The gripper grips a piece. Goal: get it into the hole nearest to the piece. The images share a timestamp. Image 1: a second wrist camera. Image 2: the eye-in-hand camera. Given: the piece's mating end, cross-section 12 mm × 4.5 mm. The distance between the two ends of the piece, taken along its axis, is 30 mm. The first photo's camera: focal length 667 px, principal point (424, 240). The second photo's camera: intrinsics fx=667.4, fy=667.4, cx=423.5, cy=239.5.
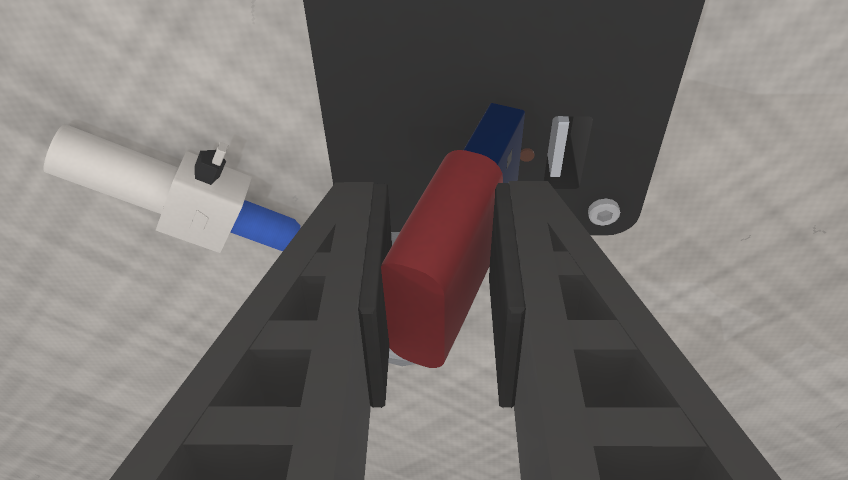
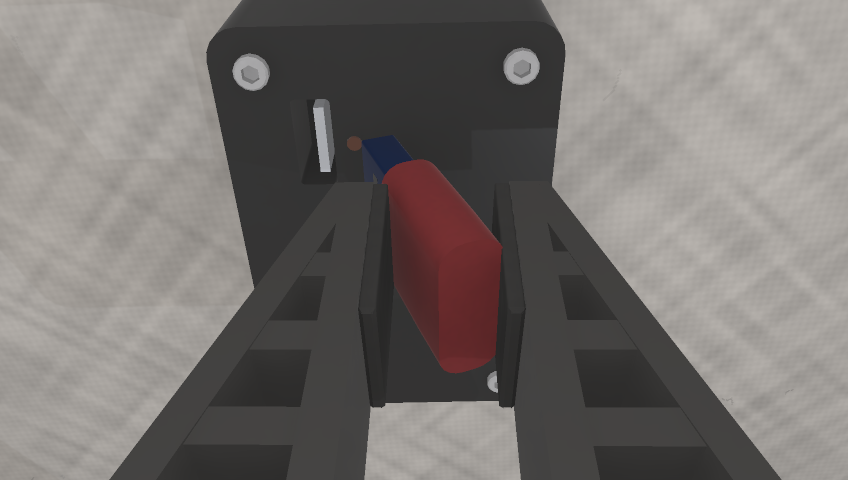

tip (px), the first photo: (504, 143)
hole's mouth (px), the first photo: (566, 154)
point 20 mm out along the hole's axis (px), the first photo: (584, 266)
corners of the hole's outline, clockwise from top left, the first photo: (553, 116), (593, 116), (579, 189), (542, 188)
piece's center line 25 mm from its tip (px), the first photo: (430, 285)
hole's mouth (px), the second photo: (314, 143)
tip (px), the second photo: (379, 177)
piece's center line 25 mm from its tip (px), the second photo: (452, 282)
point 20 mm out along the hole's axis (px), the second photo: (292, 226)
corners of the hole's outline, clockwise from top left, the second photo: (289, 99), (329, 98), (338, 184), (301, 184)
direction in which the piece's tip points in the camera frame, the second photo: [-0.36, -0.52, 0.78]
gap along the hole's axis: 2.7 mm
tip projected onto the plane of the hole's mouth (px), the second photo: (380, 167)
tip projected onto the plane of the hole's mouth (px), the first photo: (504, 130)

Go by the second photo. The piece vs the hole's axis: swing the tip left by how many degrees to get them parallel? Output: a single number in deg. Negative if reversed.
-19.5

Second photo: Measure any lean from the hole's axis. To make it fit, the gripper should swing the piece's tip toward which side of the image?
Right

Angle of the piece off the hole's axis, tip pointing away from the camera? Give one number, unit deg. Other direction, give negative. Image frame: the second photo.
+5.8

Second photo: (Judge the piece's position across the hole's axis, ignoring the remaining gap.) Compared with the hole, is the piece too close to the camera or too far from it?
Too far

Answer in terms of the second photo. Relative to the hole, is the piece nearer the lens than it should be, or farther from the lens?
Farther

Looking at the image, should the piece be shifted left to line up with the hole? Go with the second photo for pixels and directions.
Yes

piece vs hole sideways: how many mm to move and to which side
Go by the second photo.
9.4 mm, left

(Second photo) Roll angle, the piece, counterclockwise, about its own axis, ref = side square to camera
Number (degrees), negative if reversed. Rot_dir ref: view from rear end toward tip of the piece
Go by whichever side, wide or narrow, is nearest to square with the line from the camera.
-26.7
